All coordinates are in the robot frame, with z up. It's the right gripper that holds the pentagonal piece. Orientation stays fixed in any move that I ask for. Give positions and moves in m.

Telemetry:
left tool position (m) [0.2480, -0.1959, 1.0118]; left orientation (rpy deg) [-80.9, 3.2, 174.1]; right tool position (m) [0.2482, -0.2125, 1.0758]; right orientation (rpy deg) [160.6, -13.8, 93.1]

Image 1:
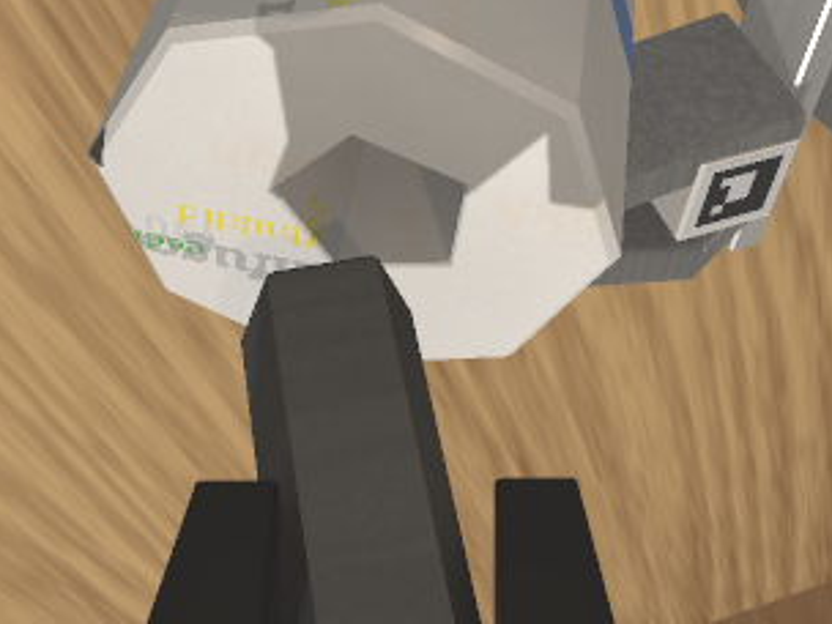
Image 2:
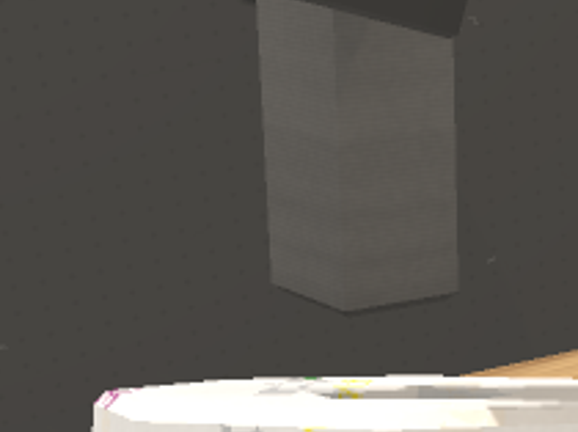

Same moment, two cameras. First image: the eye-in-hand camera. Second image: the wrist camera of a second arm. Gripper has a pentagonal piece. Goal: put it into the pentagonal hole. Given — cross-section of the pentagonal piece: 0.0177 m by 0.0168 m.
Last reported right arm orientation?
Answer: [160.6, -13.8, 93.1]
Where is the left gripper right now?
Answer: [0.2480, -0.1959, 1.0118]
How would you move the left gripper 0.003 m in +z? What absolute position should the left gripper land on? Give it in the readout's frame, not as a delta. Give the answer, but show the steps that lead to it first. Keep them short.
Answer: Now at [0.2480, -0.1959, 1.0118]
Move by [0.0000, 0.0000, 0.0030]
x: 0.2480 + 0.0000 = 0.2480
y: -0.1959 + 0.0000 = -0.1959
z: 1.0118 + 0.0030 = 1.0148
Answer: [0.2480, -0.1959, 1.0148]
